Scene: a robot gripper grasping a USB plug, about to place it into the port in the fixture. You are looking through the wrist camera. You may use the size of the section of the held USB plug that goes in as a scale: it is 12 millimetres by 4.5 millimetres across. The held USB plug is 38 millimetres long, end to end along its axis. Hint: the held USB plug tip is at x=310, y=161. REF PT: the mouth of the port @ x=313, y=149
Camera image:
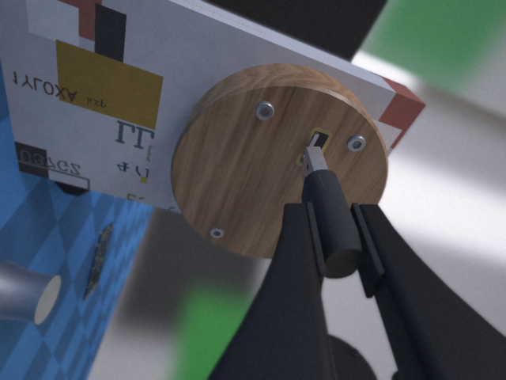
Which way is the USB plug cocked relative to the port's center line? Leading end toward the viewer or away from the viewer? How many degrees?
Toward, 8.7 degrees

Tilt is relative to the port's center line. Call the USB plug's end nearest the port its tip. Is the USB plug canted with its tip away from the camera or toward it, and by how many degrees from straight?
Tip toward the camera, 8.7°

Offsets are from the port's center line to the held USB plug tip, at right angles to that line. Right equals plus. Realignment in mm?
1.9 mm

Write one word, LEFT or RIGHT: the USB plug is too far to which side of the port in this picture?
LEFT

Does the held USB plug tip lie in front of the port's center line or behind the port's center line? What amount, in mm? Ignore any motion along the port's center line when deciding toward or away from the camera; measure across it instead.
Behind, 2.4 mm

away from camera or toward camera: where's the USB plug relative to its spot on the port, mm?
away from camera, 2.4 mm

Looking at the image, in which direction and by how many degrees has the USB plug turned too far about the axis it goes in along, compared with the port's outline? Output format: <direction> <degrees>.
counterclockwise 19.3

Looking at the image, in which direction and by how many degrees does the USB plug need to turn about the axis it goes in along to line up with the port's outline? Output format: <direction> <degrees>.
clockwise 19.3

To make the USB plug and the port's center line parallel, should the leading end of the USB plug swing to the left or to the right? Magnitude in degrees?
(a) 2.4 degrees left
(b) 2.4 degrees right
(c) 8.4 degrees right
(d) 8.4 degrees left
b

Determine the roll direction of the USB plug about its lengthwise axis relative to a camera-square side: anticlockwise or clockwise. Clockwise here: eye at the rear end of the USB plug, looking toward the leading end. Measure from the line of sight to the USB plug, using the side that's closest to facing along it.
Clockwise
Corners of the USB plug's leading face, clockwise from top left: x=305, y=146, x=320, y=145, x=314, y=174, x=301, y=175
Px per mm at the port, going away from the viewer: 2.7
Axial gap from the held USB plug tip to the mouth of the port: 2.7 mm
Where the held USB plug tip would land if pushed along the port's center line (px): x=309, y=156
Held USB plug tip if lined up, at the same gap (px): x=314, y=153
